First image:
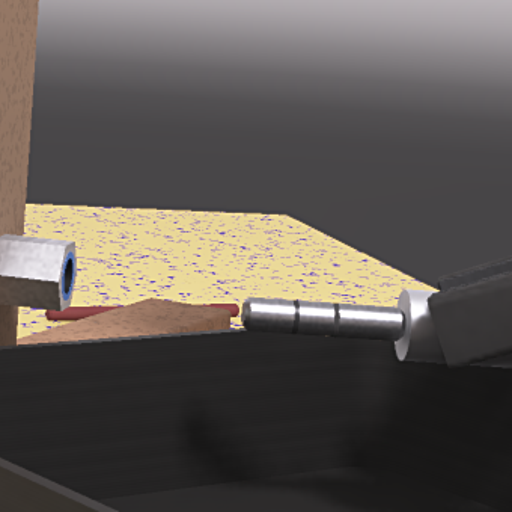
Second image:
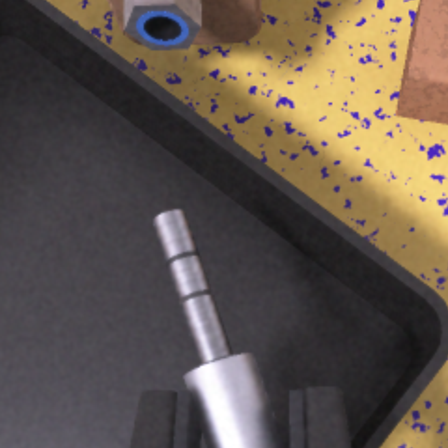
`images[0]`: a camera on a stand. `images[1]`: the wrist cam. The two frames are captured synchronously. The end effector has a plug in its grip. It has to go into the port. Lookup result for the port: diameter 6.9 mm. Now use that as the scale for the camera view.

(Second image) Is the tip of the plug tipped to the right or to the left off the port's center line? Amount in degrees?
Left, 17°
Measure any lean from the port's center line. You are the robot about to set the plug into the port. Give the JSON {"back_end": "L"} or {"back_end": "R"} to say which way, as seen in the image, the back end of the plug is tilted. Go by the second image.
{"back_end": "R"}
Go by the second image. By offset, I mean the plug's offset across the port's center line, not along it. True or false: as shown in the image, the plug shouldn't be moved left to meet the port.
False
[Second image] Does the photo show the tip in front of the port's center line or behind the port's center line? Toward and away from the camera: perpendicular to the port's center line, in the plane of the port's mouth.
Behind
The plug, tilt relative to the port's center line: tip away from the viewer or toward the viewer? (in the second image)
Away
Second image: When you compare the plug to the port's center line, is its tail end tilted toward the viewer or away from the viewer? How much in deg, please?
Toward, 3°
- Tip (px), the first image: [243, 313]
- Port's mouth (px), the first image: [68, 276]
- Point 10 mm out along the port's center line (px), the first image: [119, 281]
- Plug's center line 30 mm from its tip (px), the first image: [402, 324]
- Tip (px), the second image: [167, 213]
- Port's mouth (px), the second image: [162, 28]
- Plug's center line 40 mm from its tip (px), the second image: [236, 417]
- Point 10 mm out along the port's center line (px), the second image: [163, 80]
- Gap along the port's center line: 34 mm
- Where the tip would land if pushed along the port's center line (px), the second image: [166, 40]
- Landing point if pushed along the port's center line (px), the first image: [66, 293]
